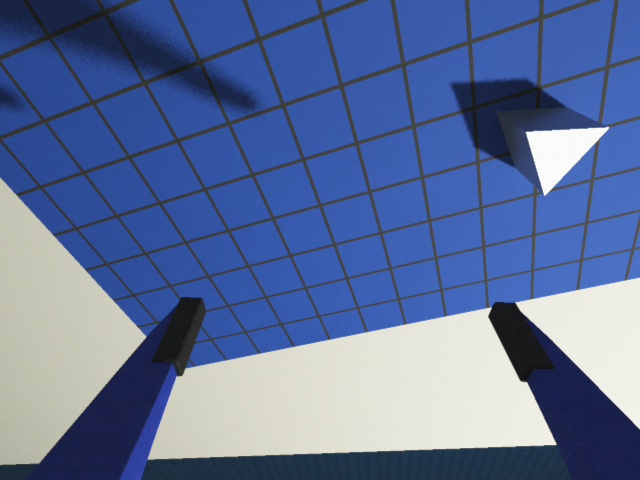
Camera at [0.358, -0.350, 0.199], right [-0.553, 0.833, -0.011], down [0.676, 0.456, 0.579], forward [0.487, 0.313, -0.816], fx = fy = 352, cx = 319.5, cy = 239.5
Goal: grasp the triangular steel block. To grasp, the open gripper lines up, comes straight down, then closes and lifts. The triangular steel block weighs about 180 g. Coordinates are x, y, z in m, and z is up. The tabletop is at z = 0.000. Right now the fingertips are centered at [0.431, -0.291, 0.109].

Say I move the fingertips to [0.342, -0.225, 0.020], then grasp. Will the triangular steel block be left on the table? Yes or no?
No

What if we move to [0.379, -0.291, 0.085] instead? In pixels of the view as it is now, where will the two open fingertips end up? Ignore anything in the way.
[284, 164] and [582, 169]

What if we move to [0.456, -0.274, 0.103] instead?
[223, 344] and [465, 348]

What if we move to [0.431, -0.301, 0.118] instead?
[170, 313] and [480, 318]

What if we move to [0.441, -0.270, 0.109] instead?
[243, 340] and [505, 344]

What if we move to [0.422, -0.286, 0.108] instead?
[228, 291] and [517, 296]

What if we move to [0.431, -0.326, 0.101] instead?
[116, 246] and [411, 251]

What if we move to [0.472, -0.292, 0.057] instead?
[200, 277] and [392, 280]

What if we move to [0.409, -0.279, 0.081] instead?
[273, 233] and [525, 237]
